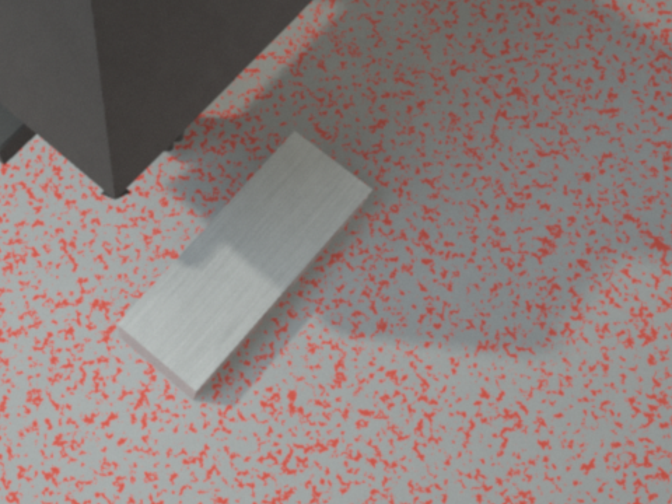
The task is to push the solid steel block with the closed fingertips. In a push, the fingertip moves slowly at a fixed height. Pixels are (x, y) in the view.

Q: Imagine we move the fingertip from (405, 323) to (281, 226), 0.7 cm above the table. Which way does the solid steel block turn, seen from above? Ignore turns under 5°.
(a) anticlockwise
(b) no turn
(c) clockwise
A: a
